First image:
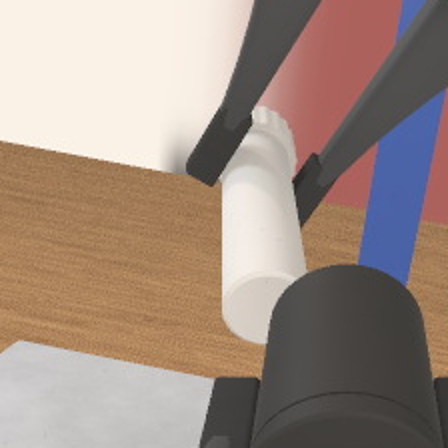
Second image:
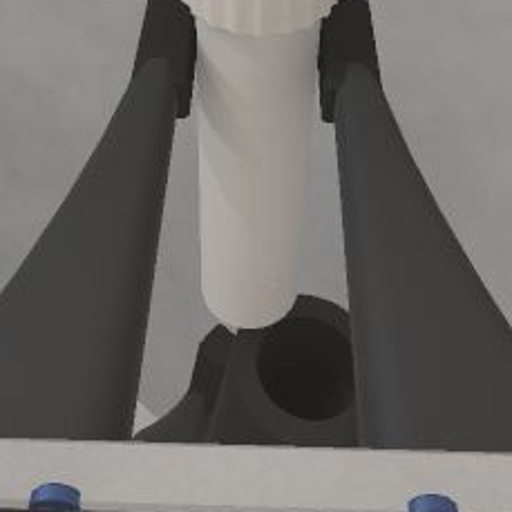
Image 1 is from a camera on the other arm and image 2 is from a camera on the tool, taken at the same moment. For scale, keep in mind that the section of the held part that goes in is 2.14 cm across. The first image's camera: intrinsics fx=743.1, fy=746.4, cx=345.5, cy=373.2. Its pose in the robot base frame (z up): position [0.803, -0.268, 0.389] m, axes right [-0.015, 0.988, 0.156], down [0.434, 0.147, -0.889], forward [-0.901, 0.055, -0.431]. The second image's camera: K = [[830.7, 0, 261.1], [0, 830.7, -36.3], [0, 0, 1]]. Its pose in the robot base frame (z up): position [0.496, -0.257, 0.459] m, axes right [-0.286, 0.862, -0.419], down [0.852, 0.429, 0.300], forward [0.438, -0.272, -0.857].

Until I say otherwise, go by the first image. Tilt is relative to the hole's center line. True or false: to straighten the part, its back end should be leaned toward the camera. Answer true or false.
false

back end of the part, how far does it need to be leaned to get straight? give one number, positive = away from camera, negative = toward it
+3°

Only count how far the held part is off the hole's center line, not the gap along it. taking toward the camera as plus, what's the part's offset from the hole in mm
-2 mm

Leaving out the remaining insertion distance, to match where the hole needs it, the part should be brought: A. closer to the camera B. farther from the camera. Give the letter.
A

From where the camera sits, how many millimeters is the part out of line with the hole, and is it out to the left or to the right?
19 mm, to the left

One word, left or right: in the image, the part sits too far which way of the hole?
left

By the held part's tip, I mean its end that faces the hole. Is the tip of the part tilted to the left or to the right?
The tip is tilted to the right.
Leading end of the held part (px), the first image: (267, 311)
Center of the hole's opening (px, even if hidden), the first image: (346, 333)
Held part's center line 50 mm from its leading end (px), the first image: (259, 210)
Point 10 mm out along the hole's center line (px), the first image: (346, 310)
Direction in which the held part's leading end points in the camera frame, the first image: [0.13, 0.64, -0.76]
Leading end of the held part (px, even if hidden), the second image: (249, 286)
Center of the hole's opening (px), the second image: (308, 365)
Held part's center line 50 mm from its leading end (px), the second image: (254, 125)
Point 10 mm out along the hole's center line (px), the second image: (318, 341)
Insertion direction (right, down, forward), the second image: [-0.17, 0.80, 0.57]
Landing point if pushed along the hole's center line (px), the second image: (242, 312)
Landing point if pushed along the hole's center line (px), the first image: (263, 334)

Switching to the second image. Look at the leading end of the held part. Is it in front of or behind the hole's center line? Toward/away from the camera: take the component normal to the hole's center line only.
Behind
